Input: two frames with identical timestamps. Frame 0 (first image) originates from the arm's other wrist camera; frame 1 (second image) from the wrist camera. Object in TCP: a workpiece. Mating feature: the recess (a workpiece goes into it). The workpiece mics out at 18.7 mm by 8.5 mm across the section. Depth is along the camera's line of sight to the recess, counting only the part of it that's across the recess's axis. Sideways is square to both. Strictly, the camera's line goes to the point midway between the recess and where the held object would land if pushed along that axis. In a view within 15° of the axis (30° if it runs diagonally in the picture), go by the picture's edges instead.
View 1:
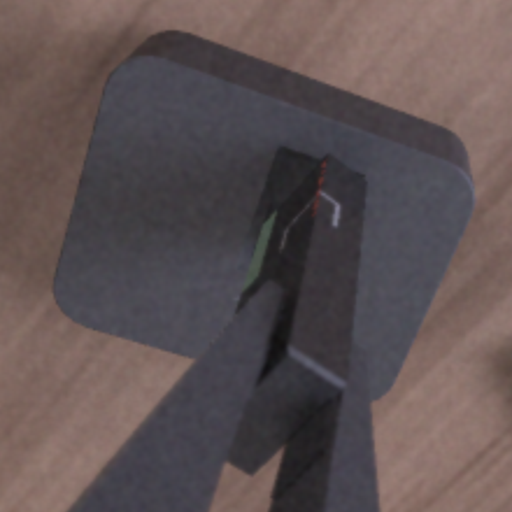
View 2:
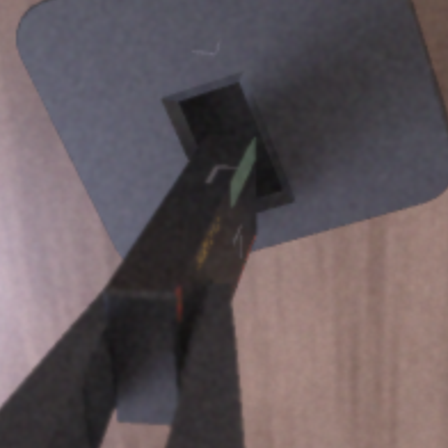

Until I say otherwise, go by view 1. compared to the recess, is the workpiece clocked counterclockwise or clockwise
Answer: clockwise

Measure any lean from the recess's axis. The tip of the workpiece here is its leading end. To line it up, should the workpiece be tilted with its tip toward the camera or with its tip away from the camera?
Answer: Tilt it 2° with its tip away from the camera.

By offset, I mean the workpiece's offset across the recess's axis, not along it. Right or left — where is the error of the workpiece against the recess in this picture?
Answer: Right

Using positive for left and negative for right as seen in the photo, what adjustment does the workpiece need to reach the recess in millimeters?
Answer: +1.9 mm

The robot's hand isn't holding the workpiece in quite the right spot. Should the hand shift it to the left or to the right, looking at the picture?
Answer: It should shift it to the left.

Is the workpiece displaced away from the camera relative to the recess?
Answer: No

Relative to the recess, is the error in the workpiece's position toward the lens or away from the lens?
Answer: Toward the lens

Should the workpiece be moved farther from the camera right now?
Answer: Yes
